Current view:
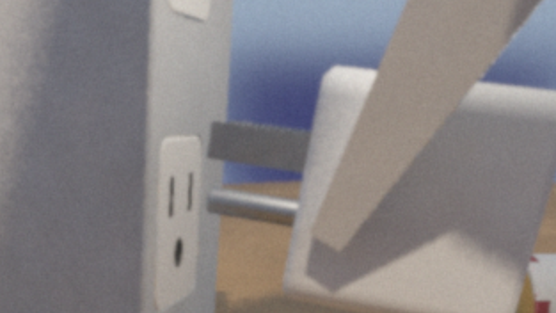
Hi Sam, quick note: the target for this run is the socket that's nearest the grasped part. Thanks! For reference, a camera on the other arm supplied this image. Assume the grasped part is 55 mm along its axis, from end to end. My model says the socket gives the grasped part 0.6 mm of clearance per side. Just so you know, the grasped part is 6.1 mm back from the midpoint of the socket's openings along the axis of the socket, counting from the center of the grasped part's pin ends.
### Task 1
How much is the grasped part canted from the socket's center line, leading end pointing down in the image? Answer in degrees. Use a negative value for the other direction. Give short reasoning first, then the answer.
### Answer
Leading end at (213, 167)
50 mm back along its center line: (501, 211)
If it were straight, that would be at (508, 178)
The difference has a component of 33.4 px down in the image
At about 6.27 px/mm, that's 33.4 / 6.27 = 5.3 mm
Its rear end leans asin(5.3 / 50) = 6° that way, so its leading end points up in the image
So: -6
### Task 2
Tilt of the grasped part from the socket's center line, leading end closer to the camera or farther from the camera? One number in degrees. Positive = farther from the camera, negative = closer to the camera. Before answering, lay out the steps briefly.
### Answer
If it were straight, the grasped part would be seen about 76° from end-on
It's seen about 76° from end-on
Its rear end leans 76 - 76 = 0°
So: 0
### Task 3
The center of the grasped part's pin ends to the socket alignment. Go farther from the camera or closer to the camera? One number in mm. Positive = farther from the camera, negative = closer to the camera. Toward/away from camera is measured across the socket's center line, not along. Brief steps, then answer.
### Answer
Leading end at (213, 167), socket at (179, 221)
Gap along the axis ≈ 6.1 mm
Pushed straight in, it lands at (181, 166)
Its miss has a component of 2.3 px closer to the camera
Scale that way ≈ 1.45 px/mm
Offset = 2.3 / 1.45 = 1.6 mm
So: +1.6
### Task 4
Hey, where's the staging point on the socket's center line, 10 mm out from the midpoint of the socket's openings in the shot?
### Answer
(231, 224)
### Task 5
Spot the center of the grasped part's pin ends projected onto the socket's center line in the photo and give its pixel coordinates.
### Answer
(211, 223)
